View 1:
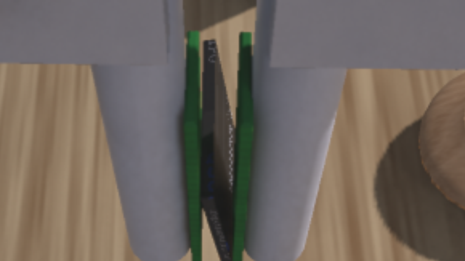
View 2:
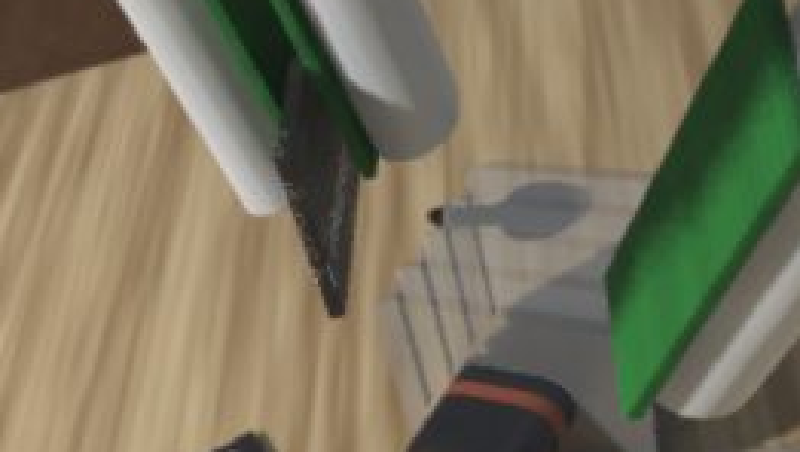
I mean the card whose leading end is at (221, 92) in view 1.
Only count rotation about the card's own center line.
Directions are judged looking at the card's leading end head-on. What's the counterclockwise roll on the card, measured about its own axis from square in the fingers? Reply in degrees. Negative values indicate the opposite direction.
-10

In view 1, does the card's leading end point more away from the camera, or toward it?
away
